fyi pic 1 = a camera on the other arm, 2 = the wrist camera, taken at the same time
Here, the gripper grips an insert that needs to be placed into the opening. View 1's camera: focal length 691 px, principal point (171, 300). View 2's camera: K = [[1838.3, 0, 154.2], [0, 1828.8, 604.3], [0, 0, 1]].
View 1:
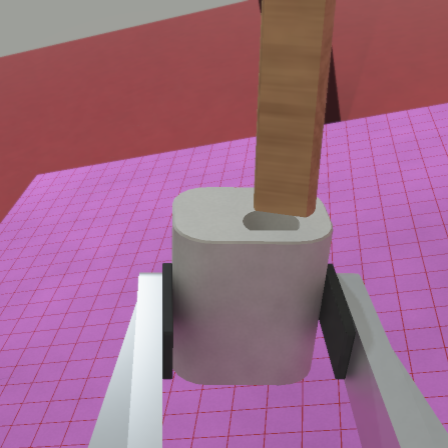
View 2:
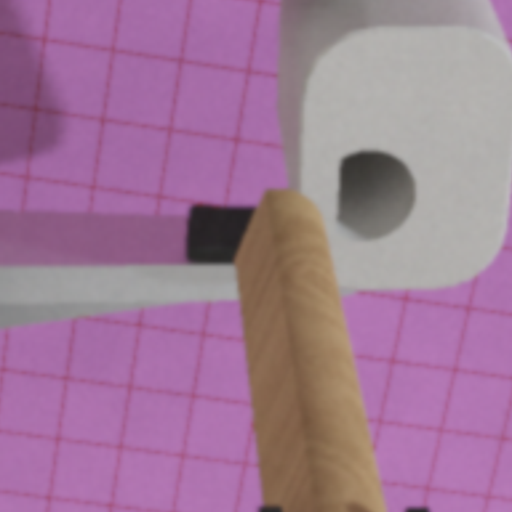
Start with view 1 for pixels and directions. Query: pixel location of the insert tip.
(284, 206)
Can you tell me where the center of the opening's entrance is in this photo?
(271, 222)
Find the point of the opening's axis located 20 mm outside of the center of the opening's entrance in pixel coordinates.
(281, 128)
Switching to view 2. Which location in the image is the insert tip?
(275, 234)
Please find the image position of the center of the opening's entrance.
(366, 196)
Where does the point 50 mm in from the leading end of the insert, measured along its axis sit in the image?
(312, 461)
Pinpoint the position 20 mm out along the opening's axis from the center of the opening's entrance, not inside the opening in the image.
(385, 276)
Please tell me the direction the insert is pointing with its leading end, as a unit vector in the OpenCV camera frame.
[-0.01, -0.58, 0.81]
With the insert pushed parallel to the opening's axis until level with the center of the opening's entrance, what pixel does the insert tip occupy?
(270, 198)
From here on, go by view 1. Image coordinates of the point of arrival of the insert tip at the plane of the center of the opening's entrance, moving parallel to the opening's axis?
(279, 250)
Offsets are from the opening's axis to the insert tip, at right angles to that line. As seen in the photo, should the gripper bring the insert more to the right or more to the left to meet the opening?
It should bring it more to the left.
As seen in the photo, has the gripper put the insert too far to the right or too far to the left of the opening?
It has put it too far to the right.
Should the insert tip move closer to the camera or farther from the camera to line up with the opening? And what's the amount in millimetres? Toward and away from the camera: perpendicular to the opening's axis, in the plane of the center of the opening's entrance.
Farther, 11.1 mm
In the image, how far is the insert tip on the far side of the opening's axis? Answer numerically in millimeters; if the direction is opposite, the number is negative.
-11.1
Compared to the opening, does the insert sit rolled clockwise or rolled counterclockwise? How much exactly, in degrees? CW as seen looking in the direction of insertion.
Clockwise, 21°
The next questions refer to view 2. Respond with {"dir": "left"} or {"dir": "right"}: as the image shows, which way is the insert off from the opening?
{"dir": "left"}
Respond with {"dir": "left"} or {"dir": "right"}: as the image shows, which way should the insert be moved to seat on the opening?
{"dir": "right"}
